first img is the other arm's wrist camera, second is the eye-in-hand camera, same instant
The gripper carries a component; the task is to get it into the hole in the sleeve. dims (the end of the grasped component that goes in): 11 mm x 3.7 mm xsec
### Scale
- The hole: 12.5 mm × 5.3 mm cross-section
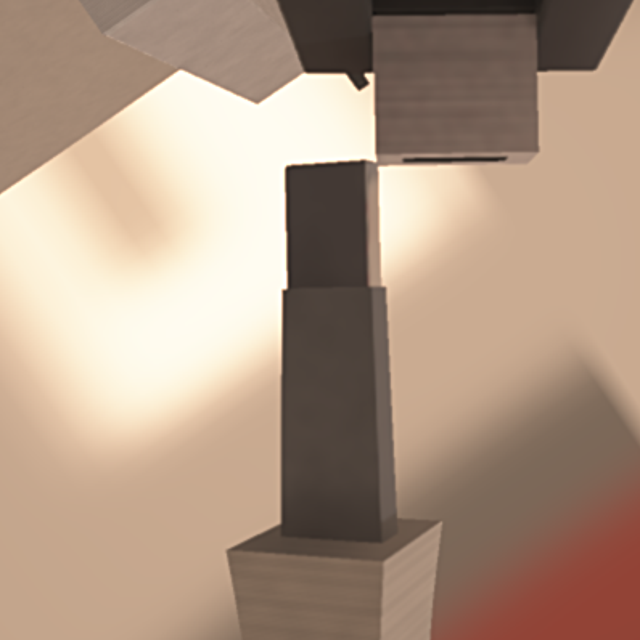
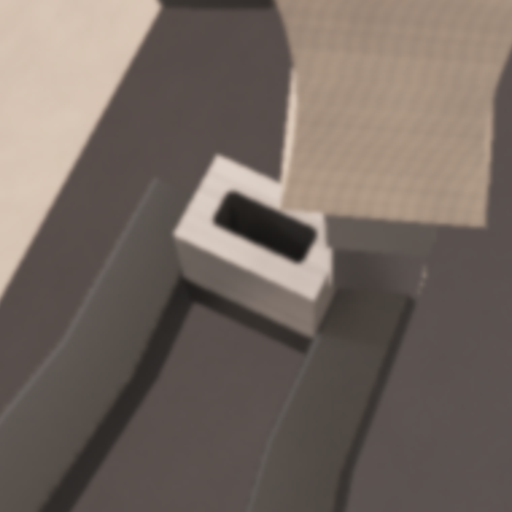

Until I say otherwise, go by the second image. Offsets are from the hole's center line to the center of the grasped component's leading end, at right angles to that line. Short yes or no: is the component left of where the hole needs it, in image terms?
No
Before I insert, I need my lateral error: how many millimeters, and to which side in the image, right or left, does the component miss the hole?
13.3 mm, right
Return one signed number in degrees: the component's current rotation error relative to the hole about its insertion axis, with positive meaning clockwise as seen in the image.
-21.3
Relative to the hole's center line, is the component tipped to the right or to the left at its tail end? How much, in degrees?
left, 0.2°
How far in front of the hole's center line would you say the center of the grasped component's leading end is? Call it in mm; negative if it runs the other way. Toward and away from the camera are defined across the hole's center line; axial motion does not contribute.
6.4
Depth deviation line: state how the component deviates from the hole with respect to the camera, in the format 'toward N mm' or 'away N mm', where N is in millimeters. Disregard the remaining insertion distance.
toward 6.4 mm
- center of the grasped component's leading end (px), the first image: (331, 163)
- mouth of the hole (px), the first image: (454, 159)
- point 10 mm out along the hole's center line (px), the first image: (456, 243)
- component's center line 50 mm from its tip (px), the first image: (340, 585)
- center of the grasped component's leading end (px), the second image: (376, 276)
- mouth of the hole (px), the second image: (265, 226)
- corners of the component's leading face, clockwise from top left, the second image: (333, 259), (420, 266), (418, 294), (331, 287)
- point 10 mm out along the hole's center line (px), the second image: (262, 196)
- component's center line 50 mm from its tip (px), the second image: (392, 98)
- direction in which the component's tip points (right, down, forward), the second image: [-0.02, 0.29, 0.96]
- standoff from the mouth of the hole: 0.2 mm
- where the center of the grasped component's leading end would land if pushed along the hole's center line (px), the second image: (376, 277)
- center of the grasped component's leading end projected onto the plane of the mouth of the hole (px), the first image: (331, 161)
